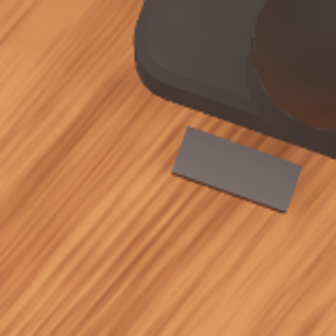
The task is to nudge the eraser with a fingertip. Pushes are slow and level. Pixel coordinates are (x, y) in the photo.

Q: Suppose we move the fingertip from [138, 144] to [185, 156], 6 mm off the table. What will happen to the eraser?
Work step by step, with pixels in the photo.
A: In the photo, it goes mostly right.
The center of mass is at [236, 170].
The push's line passes through the center of mass.
Pushing right, through the center of mass, slides it with almost no turn.
Answer: It slides along with almost no turn.
